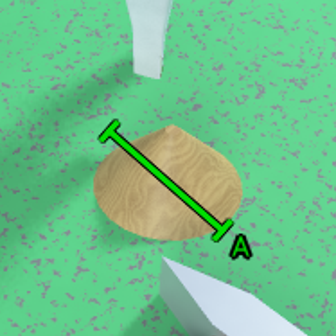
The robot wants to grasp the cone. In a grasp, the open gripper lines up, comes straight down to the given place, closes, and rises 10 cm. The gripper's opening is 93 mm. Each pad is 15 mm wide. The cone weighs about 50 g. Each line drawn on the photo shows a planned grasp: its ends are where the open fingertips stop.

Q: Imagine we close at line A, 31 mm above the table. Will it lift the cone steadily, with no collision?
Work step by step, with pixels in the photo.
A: Open fingertips: (109, 131) and (222, 230)
Way in: clear.
The fingers overlap it by 1 mm from their tips.
They only catch its edge, so the first finger pushes it aside.
Answer: No.
